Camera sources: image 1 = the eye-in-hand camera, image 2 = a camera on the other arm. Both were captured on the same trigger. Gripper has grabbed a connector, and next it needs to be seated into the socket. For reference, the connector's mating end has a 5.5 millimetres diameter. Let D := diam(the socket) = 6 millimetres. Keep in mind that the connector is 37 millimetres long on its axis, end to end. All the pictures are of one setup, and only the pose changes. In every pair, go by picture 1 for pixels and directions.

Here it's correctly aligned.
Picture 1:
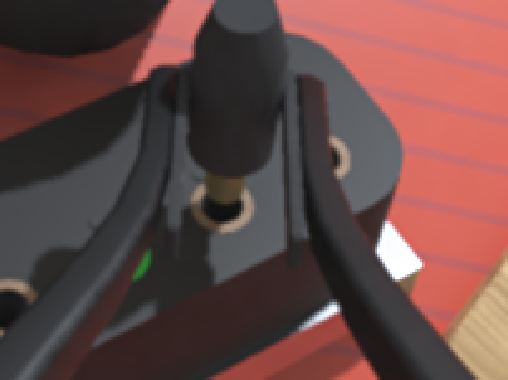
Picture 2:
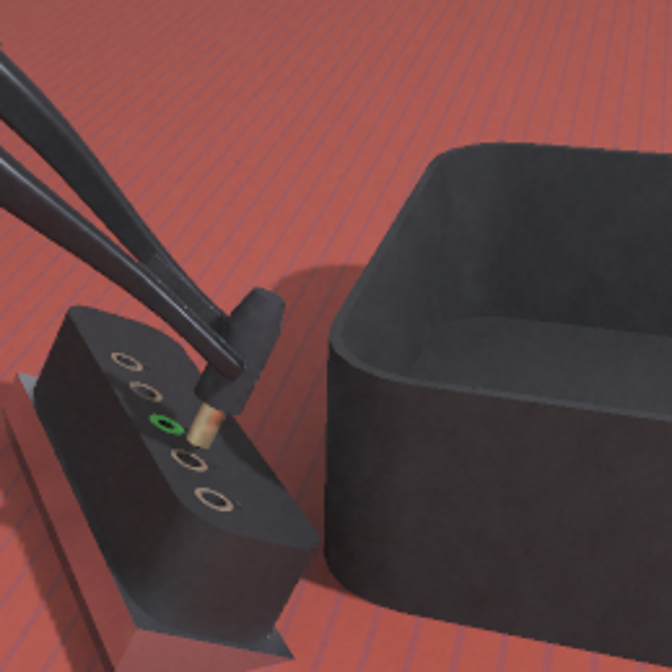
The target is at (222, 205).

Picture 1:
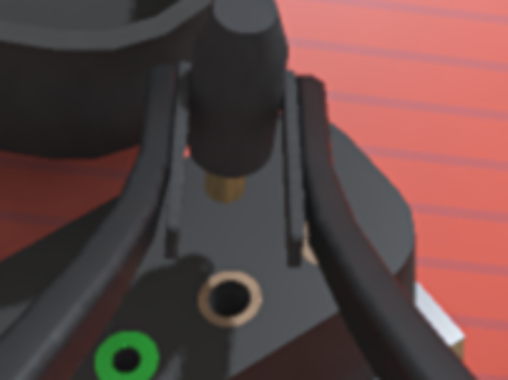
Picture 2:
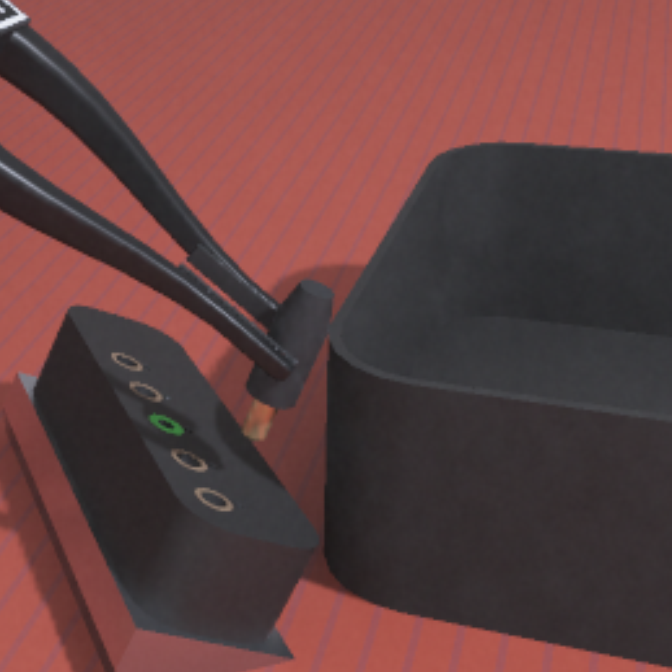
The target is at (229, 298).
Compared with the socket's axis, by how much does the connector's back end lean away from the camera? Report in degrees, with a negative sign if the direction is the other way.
-4

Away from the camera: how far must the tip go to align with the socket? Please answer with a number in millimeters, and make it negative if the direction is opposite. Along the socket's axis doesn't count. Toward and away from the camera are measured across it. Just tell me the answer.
-9.5

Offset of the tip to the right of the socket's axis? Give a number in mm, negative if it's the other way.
2.3
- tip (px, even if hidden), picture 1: (224, 189)
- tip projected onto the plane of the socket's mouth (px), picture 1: (233, 238)
